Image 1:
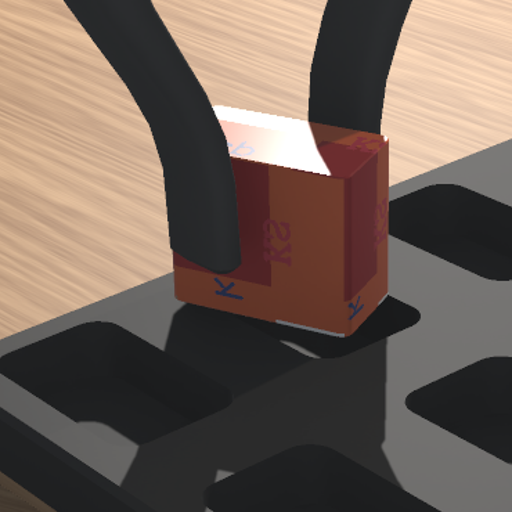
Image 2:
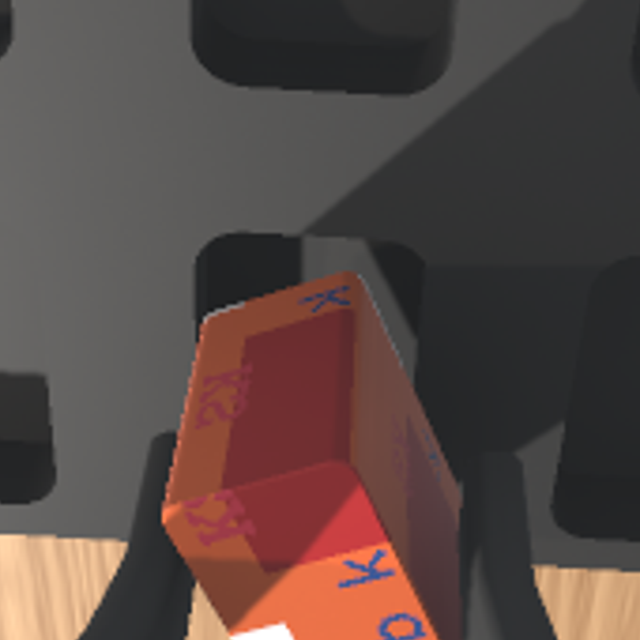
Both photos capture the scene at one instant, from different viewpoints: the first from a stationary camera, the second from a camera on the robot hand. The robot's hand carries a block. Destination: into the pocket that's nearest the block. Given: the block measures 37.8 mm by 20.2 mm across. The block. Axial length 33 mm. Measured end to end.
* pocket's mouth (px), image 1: (302, 300)
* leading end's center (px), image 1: (280, 296)
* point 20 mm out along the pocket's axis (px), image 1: (298, 207)
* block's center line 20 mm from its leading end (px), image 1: (279, 203)
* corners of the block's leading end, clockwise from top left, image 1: (170, 299), (219, 255), (391, 292), (347, 340)
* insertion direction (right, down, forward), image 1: [0.06, 0.88, 0.46]
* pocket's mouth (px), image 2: (307, 389)
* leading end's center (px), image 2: (336, 412)
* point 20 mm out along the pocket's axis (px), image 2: (296, 506)
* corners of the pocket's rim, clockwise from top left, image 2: (193, 229), (434, 243), (405, 527), (198, 515)
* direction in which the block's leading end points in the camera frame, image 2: [0.04, -0.51, 0.86]
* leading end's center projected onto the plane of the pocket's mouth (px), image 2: (336, 403)
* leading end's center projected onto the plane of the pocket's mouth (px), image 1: (281, 303)
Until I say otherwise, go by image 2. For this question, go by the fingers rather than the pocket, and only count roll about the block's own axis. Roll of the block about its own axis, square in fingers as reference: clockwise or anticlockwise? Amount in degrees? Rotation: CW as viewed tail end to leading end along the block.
24.0° anticlockwise
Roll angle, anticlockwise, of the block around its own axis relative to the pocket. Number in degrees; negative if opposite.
+24.0
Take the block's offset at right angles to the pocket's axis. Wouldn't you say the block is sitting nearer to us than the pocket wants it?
No
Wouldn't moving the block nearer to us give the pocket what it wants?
Yes
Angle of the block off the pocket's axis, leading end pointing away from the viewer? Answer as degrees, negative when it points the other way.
+2.1
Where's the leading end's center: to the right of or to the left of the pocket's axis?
right
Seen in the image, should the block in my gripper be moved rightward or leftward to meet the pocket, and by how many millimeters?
Leftward, 3.8 mm
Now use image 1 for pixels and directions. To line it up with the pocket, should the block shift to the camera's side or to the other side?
the other side
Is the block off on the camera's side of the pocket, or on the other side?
the camera's side
